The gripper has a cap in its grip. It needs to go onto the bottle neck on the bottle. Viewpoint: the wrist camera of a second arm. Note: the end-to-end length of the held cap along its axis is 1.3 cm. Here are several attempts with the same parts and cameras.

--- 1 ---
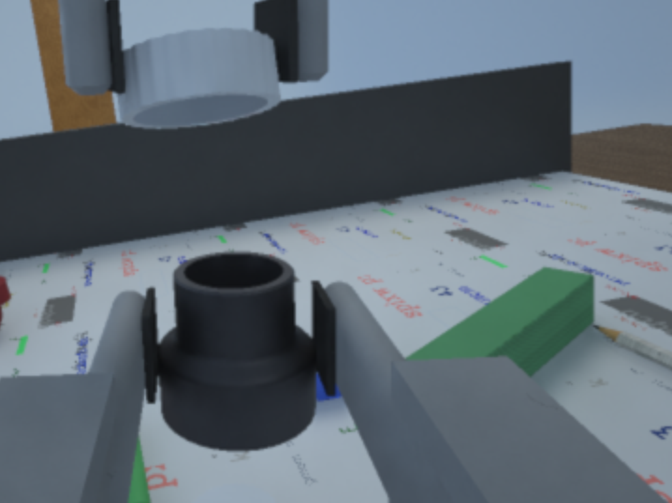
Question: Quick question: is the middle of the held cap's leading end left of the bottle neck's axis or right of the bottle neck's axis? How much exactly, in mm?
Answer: Left, 6.3 mm

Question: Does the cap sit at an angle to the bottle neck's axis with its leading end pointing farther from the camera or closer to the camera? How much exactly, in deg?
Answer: Closer, 16 degrees

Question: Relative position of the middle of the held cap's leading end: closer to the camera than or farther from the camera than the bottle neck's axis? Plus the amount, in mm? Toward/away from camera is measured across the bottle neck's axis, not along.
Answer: Closer, 1.5 mm
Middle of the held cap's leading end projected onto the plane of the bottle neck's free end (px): (207, 273)

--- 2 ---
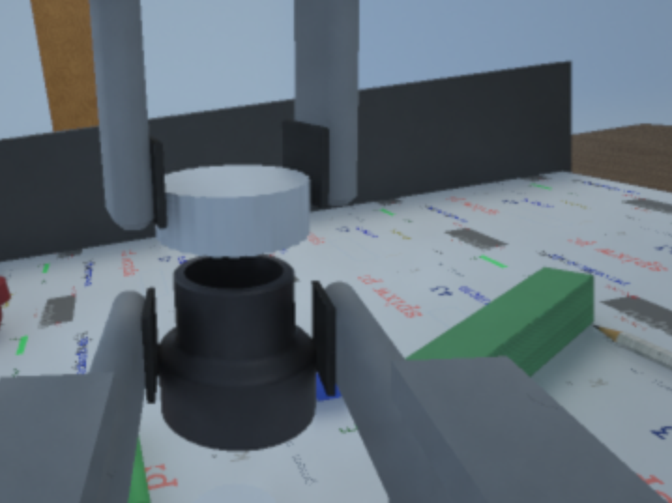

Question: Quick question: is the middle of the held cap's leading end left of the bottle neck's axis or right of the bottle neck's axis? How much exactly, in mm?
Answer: 0.0 mm

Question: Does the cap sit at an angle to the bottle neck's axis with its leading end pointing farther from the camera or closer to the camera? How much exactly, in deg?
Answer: 0 degrees

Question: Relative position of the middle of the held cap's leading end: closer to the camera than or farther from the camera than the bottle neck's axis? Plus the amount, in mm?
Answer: 0.0 mm
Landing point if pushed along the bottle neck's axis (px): (233, 270)

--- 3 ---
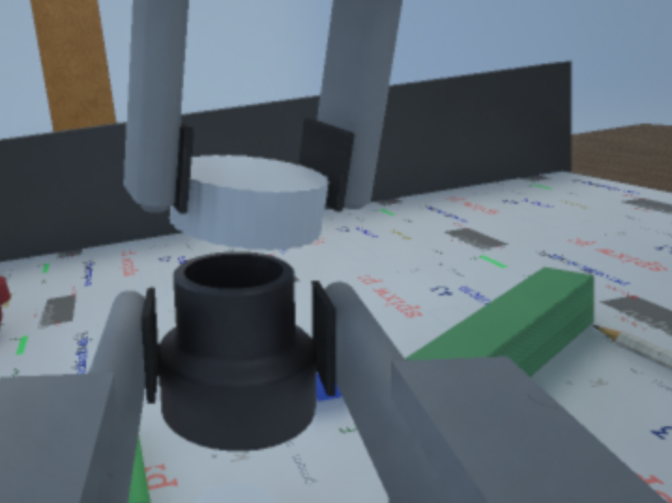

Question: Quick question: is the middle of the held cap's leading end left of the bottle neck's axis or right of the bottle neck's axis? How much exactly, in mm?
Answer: Right, 3.1 mm

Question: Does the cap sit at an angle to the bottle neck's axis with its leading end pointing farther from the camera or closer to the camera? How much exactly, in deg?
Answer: Farther, 2 degrees

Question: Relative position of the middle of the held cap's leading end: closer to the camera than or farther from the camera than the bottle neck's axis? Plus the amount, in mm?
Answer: Farther, 2.4 mm
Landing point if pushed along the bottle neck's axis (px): (245, 266)

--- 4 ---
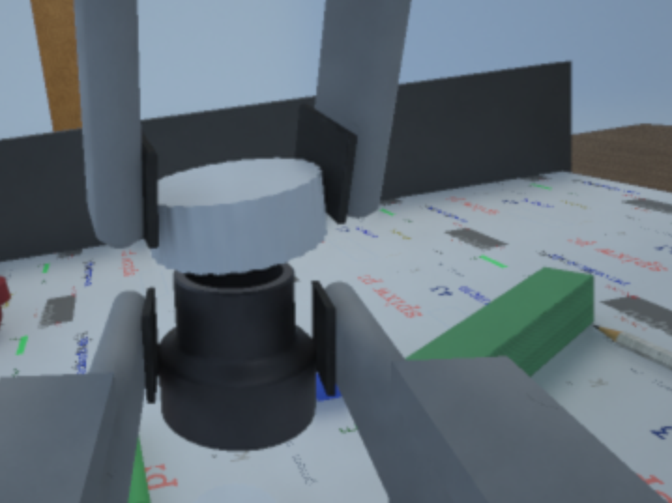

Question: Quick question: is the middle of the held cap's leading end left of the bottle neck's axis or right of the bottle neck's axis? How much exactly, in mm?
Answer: Right, 1.3 mm

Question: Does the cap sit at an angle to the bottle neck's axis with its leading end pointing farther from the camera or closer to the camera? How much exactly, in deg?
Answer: Farther, 1 degree

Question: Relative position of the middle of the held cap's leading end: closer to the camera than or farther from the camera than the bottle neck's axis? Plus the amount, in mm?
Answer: Closer, 18.9 mm
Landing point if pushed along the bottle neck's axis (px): (239, 300)

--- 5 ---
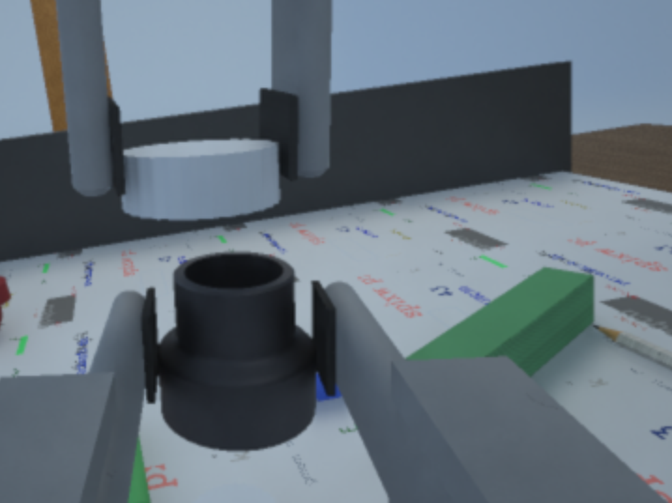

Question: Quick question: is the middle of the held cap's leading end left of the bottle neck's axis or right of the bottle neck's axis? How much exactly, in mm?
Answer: Left, 7.1 mm

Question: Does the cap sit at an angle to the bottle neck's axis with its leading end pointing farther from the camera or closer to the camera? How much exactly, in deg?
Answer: Closer, 3 degrees

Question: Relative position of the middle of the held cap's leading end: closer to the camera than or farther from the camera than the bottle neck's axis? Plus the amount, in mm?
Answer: Closer, 2.2 mm
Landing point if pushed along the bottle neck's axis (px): (204, 274)

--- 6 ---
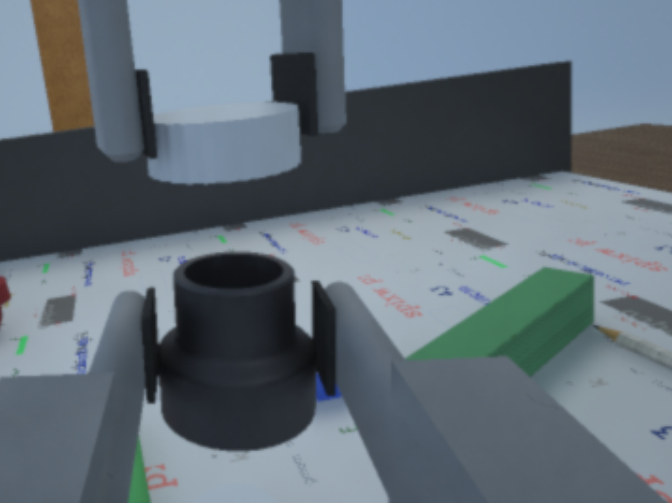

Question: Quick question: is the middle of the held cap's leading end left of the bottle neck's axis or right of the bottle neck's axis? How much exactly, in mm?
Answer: Left, 1.4 mm

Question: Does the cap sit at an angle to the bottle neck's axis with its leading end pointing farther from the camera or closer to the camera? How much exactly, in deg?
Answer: Farther, 1 degree

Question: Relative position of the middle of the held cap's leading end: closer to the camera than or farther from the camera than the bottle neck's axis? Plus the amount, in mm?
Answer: Farther, 4.2 mm
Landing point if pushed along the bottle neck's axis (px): (227, 264)

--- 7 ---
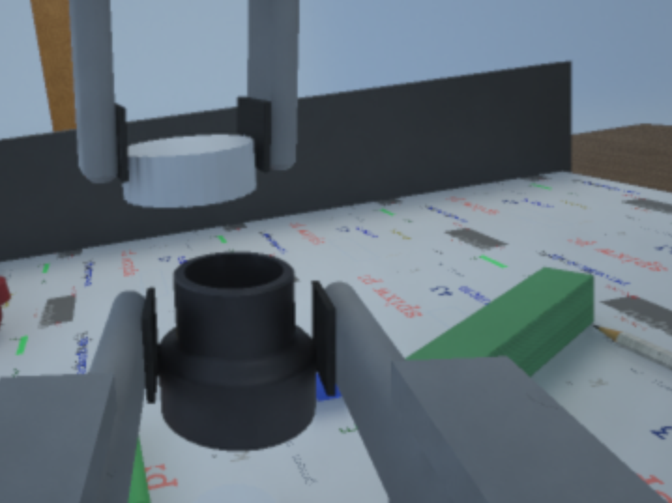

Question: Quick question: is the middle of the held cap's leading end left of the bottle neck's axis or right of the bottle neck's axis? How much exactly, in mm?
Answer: Left, 10.4 mm

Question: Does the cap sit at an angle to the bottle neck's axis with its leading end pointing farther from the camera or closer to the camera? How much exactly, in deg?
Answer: 0 degrees

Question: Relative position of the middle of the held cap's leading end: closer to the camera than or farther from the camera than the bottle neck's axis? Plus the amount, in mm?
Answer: Farther, 24.0 mm
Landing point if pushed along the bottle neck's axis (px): (192, 242)

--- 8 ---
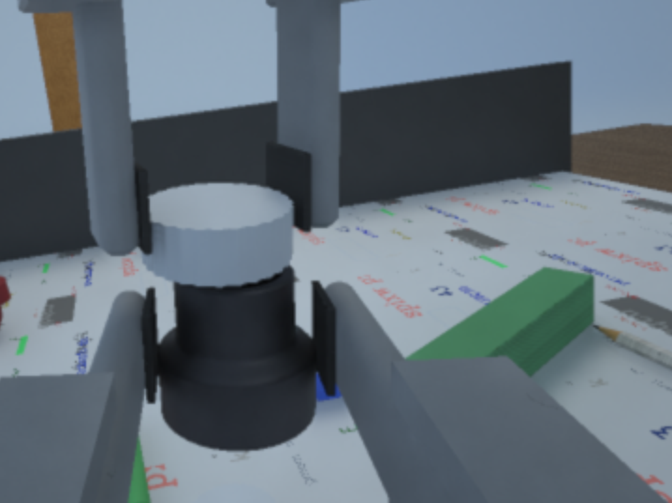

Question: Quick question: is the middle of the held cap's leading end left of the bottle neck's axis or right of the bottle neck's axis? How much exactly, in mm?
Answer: Left, 4.0 mm

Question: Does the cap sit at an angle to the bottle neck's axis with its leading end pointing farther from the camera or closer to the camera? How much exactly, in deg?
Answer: Farther, 4 degrees

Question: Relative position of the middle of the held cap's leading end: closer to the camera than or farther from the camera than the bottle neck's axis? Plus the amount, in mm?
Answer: Farther, 0.8 mm
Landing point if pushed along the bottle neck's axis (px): (217, 269)
